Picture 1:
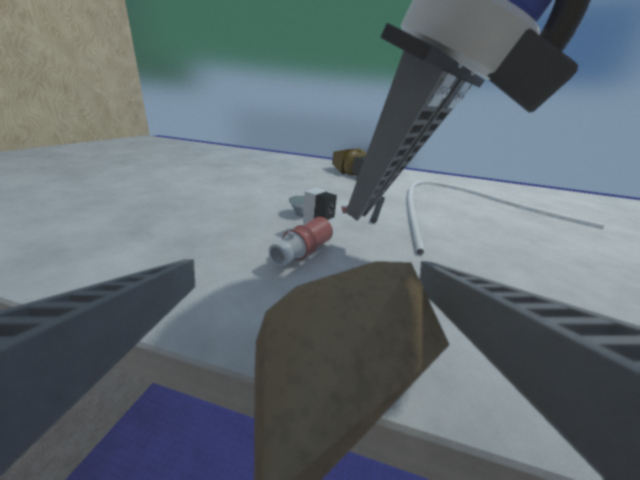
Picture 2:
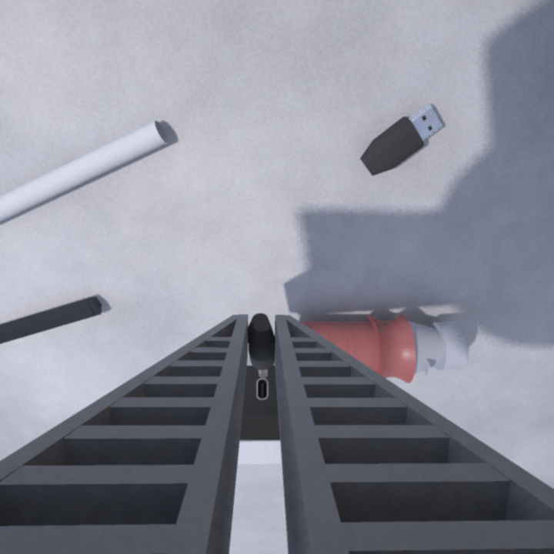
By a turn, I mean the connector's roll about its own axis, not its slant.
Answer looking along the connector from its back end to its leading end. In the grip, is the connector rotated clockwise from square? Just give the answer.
No
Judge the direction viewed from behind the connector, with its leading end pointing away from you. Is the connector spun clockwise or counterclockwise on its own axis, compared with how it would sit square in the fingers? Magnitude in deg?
14° counterclockwise
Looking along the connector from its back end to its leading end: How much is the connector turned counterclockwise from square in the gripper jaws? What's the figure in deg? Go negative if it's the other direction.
14
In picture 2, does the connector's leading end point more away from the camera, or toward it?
Away
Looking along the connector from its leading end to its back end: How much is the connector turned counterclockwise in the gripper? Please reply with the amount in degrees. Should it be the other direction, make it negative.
-14
